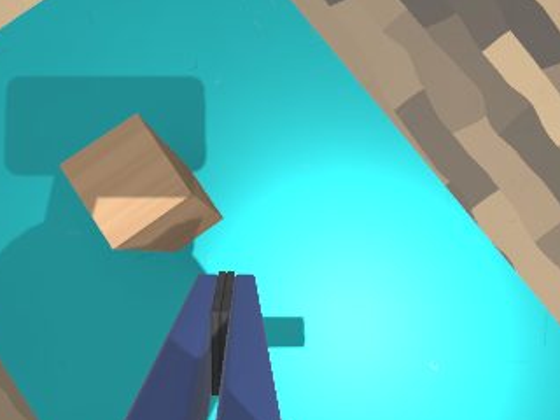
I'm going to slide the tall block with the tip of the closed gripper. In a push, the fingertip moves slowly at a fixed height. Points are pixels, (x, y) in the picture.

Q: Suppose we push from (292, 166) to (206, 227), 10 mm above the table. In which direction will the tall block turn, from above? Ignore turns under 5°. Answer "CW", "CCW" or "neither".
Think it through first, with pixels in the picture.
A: In the picture, it goes mostly left.
The center of mass is at (161, 198). Projected to the push's height, it's at (180, 207).
The push's line passes below the center of mass.
Pushing left, below the center of mass, turns it clockwise.
Answer: CW
